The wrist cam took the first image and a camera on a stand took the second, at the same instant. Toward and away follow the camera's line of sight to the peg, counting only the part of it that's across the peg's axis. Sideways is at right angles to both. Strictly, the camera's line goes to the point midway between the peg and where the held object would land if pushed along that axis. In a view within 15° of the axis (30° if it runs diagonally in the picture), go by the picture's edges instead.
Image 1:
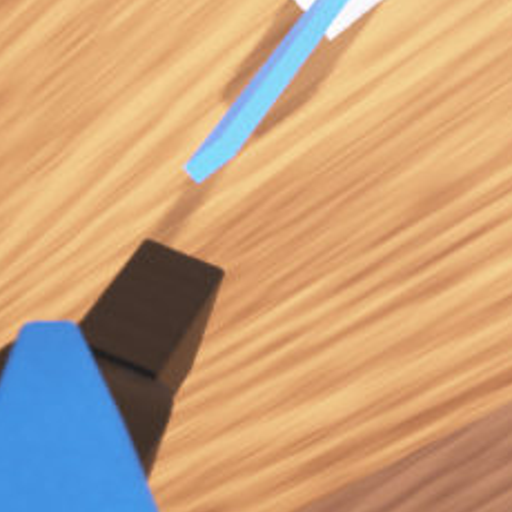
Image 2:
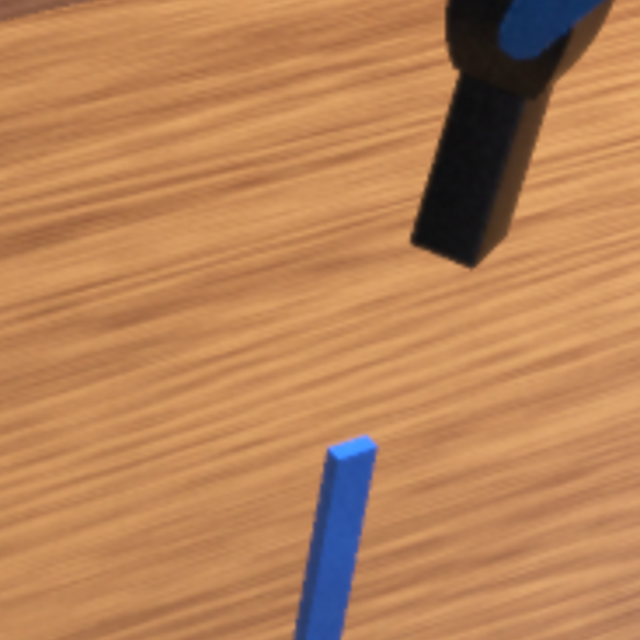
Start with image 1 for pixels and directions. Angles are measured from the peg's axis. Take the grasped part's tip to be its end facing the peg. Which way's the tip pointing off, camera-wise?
Away from the camera.
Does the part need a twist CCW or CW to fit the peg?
It needs a 29.9° twist CW.
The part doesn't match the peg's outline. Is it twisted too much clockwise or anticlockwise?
anticlockwise
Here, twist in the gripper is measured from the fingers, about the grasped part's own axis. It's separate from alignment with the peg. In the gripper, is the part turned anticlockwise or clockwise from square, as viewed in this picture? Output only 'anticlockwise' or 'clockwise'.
clockwise
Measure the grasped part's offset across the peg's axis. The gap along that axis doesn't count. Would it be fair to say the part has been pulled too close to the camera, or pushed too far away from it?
pulled
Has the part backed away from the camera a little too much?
No
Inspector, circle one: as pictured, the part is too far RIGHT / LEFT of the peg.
Right
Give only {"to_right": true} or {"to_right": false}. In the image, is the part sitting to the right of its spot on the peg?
{"to_right": true}
